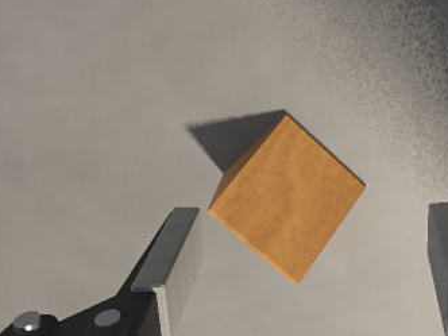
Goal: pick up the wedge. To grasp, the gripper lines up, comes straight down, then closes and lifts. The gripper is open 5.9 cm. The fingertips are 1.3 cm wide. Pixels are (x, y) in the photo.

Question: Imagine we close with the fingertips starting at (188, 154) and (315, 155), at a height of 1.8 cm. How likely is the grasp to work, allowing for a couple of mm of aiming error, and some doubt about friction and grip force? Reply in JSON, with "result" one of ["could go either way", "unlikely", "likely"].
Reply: {"result": "unlikely"}
